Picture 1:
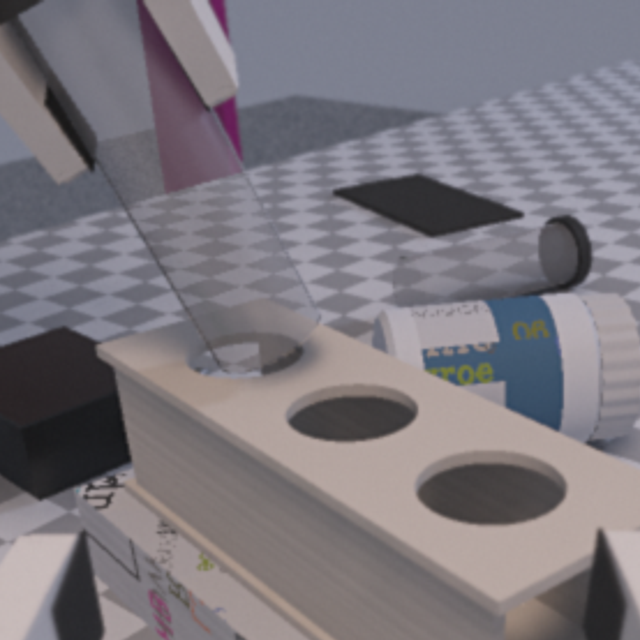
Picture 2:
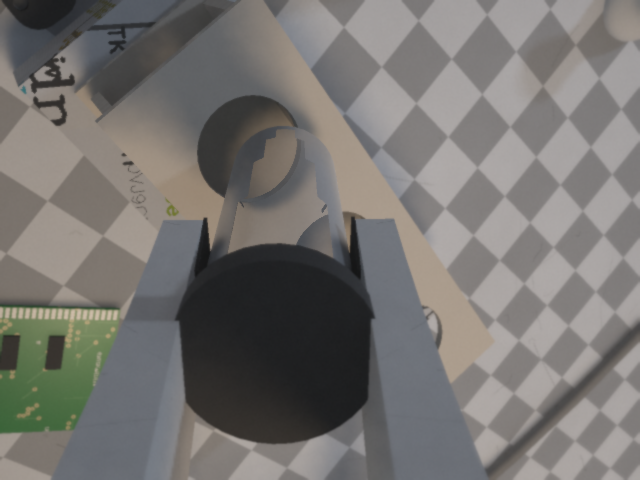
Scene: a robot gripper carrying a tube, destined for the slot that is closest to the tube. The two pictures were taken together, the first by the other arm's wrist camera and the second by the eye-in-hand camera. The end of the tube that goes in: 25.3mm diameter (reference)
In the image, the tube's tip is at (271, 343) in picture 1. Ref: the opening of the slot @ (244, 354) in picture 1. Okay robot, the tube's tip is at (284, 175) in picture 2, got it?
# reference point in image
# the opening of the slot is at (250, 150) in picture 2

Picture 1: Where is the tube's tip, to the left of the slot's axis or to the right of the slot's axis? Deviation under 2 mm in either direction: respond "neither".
Right

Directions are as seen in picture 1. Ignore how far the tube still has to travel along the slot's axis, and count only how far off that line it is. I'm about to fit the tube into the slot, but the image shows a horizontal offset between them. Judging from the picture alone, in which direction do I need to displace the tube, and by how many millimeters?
Left, 6.3 mm.

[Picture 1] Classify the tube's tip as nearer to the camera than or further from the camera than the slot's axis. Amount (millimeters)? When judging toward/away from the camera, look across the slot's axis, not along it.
Nearer, 6.6 mm

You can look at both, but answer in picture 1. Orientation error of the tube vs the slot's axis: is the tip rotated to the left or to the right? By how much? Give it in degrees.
Right, 22.8 deg

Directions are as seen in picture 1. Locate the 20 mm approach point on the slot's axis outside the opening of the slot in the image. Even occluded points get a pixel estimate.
(234, 267)

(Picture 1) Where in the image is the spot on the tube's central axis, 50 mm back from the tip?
(149, 127)

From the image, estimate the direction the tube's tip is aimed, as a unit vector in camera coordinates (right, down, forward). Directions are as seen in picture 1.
[0.42, 0.74, 0.54]

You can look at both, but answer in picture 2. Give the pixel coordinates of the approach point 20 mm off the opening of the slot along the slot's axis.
(280, 172)

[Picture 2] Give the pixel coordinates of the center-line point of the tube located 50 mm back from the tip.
(280, 260)

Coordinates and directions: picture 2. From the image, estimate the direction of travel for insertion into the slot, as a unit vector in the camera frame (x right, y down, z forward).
[-0.41, -0.35, 0.84]

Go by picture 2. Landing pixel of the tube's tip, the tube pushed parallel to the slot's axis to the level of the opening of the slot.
(277, 170)

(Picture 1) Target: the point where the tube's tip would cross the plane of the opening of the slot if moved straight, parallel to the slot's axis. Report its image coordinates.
(273, 362)

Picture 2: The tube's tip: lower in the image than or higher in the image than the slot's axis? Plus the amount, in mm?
Lower, 6.0 mm

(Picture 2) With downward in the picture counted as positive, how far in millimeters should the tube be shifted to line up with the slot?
-6.0 mm
